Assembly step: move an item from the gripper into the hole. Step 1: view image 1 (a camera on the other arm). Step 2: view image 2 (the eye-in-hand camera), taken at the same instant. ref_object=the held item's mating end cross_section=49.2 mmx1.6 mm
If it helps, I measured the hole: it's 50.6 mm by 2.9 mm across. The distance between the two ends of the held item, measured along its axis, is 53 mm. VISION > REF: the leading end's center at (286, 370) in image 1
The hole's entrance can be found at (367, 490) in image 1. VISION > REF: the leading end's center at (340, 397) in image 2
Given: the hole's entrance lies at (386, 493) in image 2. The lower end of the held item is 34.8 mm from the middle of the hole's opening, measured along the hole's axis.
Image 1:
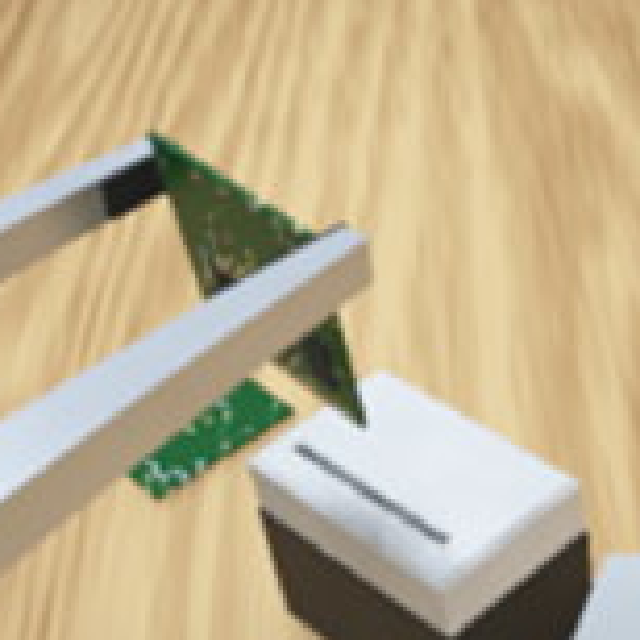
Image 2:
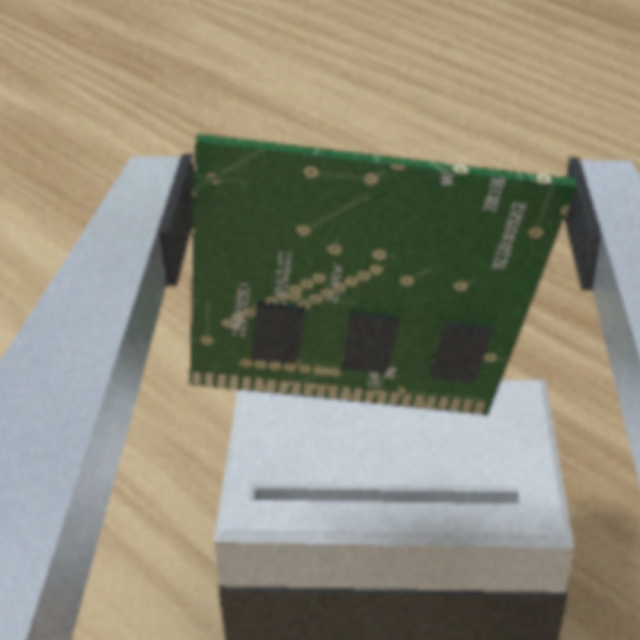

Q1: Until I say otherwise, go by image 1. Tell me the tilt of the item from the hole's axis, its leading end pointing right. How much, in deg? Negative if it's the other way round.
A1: 3

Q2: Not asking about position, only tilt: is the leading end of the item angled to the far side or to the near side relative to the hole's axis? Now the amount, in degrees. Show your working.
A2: If it were straight, the item would be seen about 54° from end-on
It's seen about 43° from end-on
Its top leans 54 - 43 = 11° to the near side, so its leading end points to the far side
=> far side, 11°

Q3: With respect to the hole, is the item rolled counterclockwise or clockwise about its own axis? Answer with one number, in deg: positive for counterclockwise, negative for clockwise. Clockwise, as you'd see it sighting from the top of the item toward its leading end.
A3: 0

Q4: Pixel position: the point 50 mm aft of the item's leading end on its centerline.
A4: (230, 192)

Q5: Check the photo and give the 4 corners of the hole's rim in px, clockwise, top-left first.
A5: (291, 447), (301, 440), (451, 536), (441, 544)

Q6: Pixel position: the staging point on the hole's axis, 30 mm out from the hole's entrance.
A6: (345, 382)

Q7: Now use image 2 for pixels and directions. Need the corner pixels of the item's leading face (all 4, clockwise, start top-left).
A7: (193, 378), (484, 408), (485, 416), (191, 386)

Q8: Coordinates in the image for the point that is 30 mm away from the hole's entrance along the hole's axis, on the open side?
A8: (388, 381)

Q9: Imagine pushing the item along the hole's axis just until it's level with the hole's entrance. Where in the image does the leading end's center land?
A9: (342, 530)

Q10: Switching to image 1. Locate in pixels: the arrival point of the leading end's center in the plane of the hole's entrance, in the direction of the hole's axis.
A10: (316, 495)
